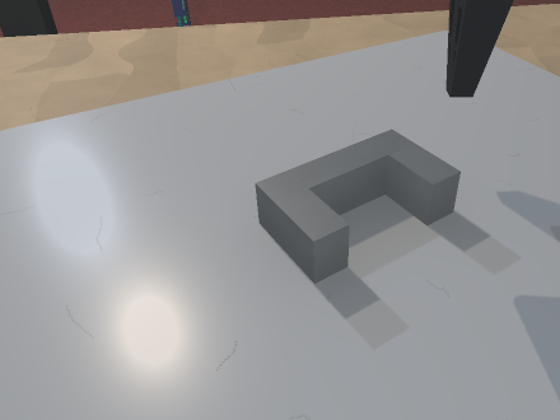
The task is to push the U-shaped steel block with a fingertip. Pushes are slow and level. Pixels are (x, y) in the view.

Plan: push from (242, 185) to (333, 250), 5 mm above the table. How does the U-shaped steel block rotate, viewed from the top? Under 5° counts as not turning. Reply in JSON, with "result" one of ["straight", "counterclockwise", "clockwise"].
{"result": "counterclockwise"}
